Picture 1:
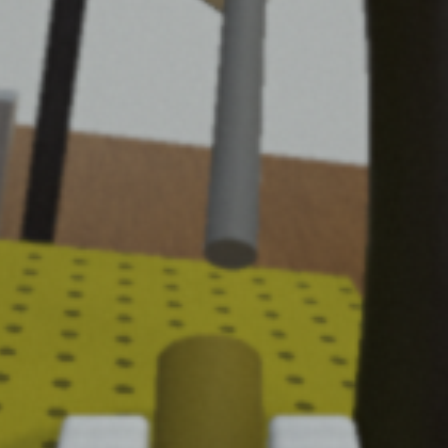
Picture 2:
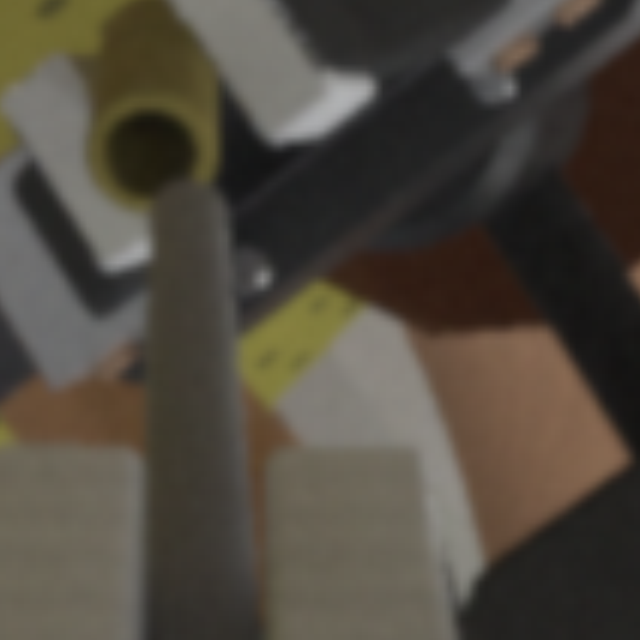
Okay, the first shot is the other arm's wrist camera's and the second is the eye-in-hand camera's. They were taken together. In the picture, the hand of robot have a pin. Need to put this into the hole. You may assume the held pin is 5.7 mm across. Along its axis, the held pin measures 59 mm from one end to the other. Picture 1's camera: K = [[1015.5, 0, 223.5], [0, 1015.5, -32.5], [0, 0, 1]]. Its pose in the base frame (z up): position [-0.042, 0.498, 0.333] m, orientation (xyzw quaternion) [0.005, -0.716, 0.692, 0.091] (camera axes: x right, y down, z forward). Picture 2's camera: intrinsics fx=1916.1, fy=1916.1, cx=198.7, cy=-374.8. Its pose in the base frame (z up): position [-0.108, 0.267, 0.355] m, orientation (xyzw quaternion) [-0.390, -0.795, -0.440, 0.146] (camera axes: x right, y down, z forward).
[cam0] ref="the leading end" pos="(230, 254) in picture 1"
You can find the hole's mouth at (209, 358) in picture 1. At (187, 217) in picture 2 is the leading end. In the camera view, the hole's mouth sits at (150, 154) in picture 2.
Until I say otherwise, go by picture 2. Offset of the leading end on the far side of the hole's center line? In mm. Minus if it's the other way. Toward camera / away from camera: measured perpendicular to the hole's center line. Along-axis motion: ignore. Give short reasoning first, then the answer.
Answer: Picture 2: leading end at (187, 217), hole at (150, 154)
Picture 1: leading end at (230, 254), hole at (209, 358)
Let g be the gap along the axis, d the offset away from picture 2's camera, and s the offset to the right in picture 2
s ≈ 3.0 mm
In picture 2 it looks 4.2 mm out along the axis: 0.4 g + 0.92 d - 0.02 s = 4.2
In picture 1 it looks 10.2 mm out along the axis: 0.89 g + 0.33 d + 0.31 s = 10.2
Solving: g = 10.4 mm, d = 0.1 mm
=> 0.1
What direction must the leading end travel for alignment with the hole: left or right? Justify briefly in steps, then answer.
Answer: Leading end at (187, 217), hole at (150, 154)
Gap along the axis ≈ 10.3 mm
Pushed straight in, it lands at (189, 158)
Its miss has a component of 38.8 px right
Scale that way ≈ 12.83 px/mm
Offset = 38.8 / 12.83 = 3.0 mm
=> left
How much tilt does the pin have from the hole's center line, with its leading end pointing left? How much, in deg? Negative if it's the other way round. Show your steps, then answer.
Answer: Leading end at (187, 217)
30 mm back along its center line: (194, 423)
If it were straight, that would be at (180, 452)
The difference has a component of 12.3 px right
At about 17.52 px/mm, that's 12.3 / 17.52 = 0.7 mm
Its tail end leans asin(0.7 / 30) = 1° that way, so its leading end points left
=> 1
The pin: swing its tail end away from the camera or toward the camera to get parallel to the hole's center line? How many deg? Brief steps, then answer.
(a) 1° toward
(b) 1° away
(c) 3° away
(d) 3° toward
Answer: If it were straight, the pin would be seen about 25° from end-on
It's seen about 22° from end-on
Its tail end leans 25 - 22 = 3° toward the camera, so its leading end points away from the camera
=> c
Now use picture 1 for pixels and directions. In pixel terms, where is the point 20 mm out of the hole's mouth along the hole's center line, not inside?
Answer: (210, 190)
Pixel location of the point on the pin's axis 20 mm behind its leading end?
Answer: (238, 111)
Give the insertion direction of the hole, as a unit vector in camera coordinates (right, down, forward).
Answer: [0.00, 0.67, -0.74]
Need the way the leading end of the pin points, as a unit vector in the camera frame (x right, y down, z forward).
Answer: [-0.05, 0.65, -0.76]
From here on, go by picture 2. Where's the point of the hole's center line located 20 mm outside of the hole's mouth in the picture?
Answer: (140, 276)
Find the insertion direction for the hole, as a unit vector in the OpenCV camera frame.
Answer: [0.01, -0.14, 0.99]
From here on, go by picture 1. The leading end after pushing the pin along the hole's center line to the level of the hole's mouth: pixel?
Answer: (231, 347)
